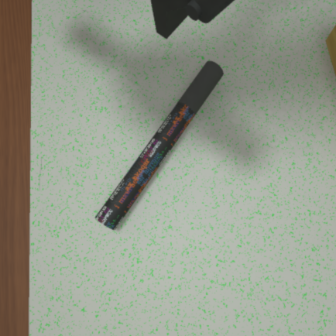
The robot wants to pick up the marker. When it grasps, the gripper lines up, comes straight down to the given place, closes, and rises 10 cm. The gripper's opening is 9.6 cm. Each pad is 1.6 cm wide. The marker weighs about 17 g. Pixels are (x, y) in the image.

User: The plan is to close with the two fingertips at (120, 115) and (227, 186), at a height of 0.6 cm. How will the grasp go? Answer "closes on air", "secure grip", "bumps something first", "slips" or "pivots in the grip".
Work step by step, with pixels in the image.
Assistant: Way in: clear.
The fingers overlap it by 1.1 cm from their tips.
Width at the pads: 1.6 cm
Once gripped, the pads press on it head-on.
Weight: about 17 g
Center of mass: (163, 141), 0.1 cm horizontally from the middle of where it's gripped
The pads can hold that.
Answer: secure grip
